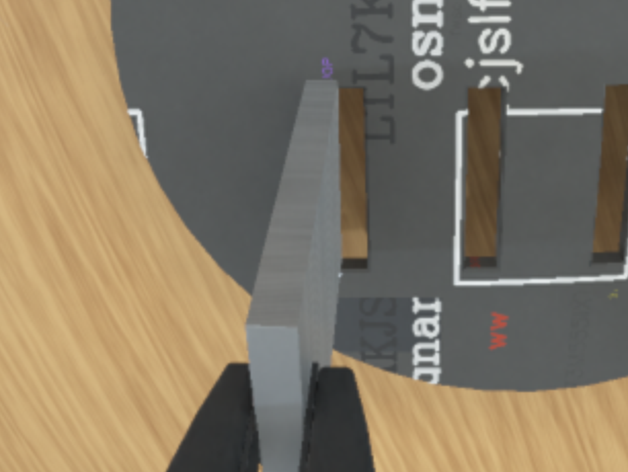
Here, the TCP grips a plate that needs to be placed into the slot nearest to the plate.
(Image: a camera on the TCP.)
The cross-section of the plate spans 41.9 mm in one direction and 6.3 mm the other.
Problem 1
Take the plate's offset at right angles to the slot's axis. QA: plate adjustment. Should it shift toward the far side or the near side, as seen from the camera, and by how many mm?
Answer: Far side, 3.4 mm
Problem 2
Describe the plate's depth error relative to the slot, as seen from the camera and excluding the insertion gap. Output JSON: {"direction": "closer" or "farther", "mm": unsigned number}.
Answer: {"direction": "closer", "mm": 3.4}
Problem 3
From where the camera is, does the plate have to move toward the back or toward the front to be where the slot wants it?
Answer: back
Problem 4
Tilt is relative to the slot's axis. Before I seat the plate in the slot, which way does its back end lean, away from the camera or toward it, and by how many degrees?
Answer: Away from the camera, by 3 degrees.
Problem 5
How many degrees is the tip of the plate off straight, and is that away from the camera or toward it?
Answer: 3°, toward the camera
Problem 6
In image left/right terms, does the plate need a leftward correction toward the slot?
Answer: No
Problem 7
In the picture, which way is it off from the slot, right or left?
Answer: left
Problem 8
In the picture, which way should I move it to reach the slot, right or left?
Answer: right
